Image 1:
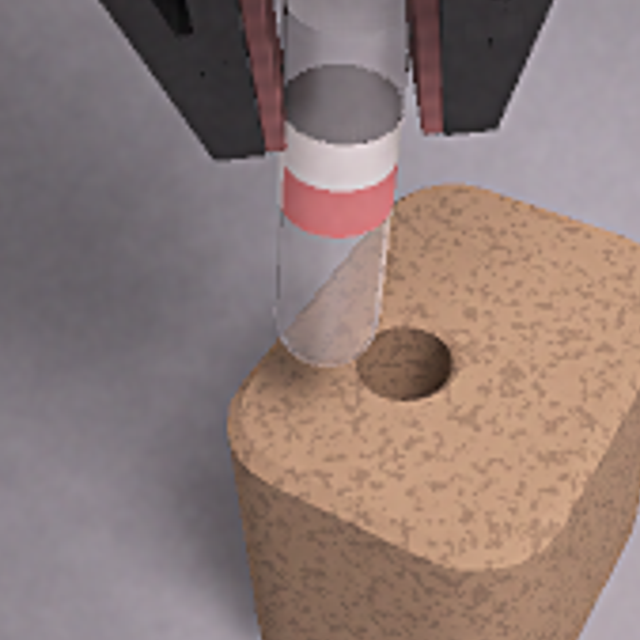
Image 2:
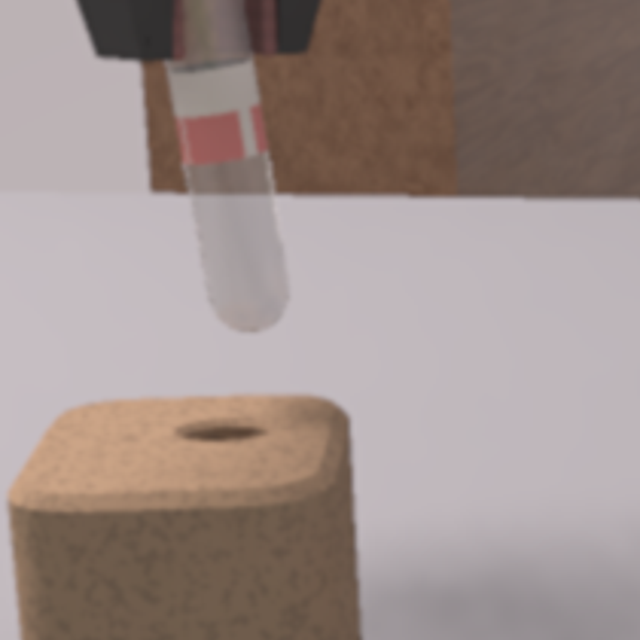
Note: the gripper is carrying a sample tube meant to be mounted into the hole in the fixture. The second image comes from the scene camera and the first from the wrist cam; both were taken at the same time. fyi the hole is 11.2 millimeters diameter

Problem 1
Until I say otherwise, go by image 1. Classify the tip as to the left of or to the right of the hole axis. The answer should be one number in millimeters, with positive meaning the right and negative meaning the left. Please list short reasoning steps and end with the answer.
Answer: Tip at [324, 347], hole at [404, 357]
Gap along the axis ≈ 10.3 mm
Pushed straight in, it lands at [329, 409]
Its miss has a component of 76.8 px to the left
Scale that way ≈ 8.87 px/mm
Offset = 76.8 / 8.87 = 8.7 mm
So: -8.7

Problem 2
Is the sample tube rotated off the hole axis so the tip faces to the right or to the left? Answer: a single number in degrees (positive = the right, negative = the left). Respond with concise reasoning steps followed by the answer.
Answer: Tip at [324, 347]
30 mm back along its center line: [339, 134]
If it were straight, that would be at [309, 122]
The difference has a component of 30.4 px to the right
At about 11.3 px/mm, that's 30.4 / 11.3 = 2.7 mm
Its tail end leans asin(2.7 / 30) = 5° that way, so its tip points to the left
So: -5

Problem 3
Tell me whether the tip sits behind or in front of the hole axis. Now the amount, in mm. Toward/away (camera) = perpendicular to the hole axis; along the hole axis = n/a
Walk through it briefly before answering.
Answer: Image 1: tip at [324, 347], hole at [404, 357]
Image 2: tip at [255, 330], hole at [224, 429]
Let g be the gap along the axis, d the offset away from image 1's camera, and s the offset to the right in image 1
s ≈ -8.7 mm
In image 1 it looks 1.1 mm out along the axis: 0.66 g + 0.75 d + 0.03 s = 1.1
In image 2 it looks 12.4 mm out along the axis: 0.97 g - 0.2 d - 0.09 s = 12.4
Solving: g = 10.5 mm, d = -7.4 mm
So: In front, 7.4 mm

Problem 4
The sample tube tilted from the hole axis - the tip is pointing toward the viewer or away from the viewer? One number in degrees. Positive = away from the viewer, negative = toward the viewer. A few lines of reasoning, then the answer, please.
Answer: If it were straight, the sample tube would be seen about 42° from end-on
It's seen about 39° from end-on
Its tail end leans 42 - 39 = 3° toward the viewer, so its tip points away from the viewer
So: 3
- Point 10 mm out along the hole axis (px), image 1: [404, 297]
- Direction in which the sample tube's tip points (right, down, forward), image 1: [-0.03, 0.67, 0.74]
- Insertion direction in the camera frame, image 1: [0.06, 0.71, 0.70]
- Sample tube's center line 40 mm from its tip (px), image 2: [201, 12]
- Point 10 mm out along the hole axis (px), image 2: [219, 351]
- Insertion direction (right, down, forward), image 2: [0.04, 0.92, 0.38]
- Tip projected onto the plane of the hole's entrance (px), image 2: [260, 409]
